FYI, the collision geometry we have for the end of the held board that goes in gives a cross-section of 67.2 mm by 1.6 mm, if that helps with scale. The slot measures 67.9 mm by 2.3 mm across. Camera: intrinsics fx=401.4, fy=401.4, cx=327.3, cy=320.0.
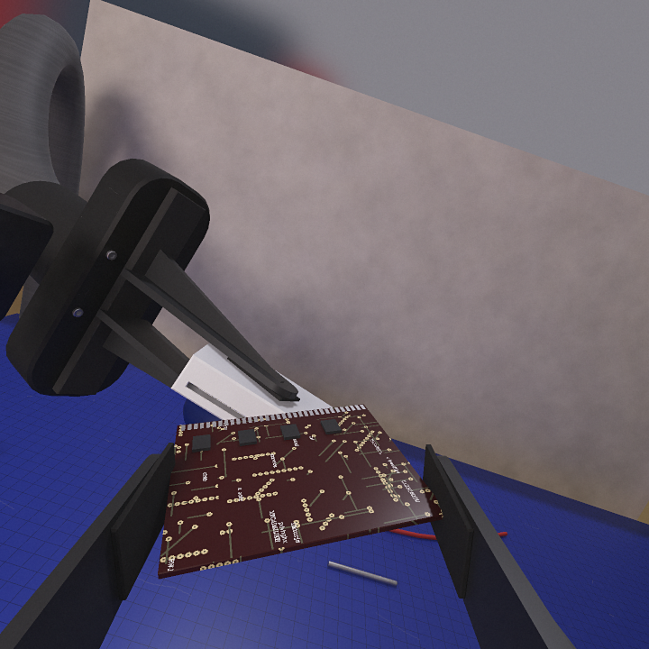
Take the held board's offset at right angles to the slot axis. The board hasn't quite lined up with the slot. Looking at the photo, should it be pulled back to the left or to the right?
It should be pulled back to the left.
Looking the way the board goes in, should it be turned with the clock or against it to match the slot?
With it
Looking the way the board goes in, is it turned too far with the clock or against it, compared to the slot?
Against it
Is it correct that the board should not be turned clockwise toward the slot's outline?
No
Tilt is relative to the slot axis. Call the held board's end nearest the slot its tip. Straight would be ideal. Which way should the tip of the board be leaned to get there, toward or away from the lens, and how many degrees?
Away from the lens, 7°
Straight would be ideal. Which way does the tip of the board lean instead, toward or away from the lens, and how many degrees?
Toward the lens, 7°
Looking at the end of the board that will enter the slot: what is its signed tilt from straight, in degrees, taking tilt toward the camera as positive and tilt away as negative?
7°
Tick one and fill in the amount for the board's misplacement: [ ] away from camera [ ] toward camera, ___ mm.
Toward camera, 13 mm
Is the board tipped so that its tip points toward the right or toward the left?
Its tip points toward the left.
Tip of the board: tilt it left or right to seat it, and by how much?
Right by 15°
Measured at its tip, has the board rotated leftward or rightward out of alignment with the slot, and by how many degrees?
Leftward, 15°
